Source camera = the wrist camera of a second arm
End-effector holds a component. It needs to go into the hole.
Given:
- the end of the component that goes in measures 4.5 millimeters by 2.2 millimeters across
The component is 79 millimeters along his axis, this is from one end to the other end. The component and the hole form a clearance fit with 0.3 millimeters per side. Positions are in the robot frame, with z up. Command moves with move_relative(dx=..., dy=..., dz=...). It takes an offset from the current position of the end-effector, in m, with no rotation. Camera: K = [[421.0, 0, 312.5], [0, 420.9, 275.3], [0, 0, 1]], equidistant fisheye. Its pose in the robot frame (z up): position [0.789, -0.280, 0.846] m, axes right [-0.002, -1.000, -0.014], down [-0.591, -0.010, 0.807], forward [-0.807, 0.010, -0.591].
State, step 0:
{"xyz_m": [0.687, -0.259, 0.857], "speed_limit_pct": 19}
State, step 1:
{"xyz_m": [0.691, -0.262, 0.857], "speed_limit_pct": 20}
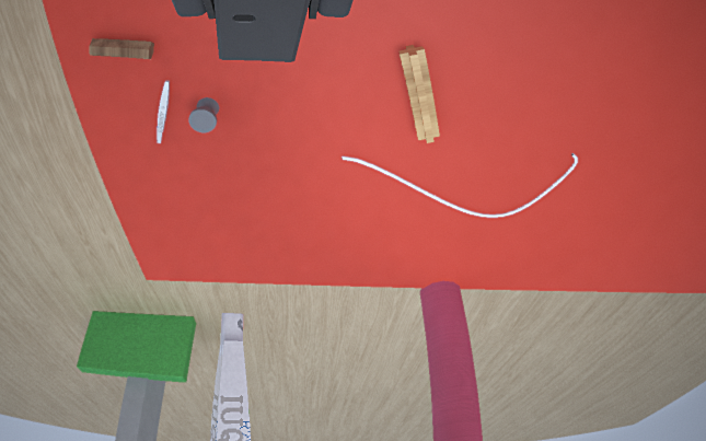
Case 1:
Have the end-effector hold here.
move_relative(dx=0.000, dy=0.000, dz=0.000)

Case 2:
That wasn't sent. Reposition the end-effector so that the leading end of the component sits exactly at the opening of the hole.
move_relative(dx=0.038, dy=0.001, dz=-0.055)
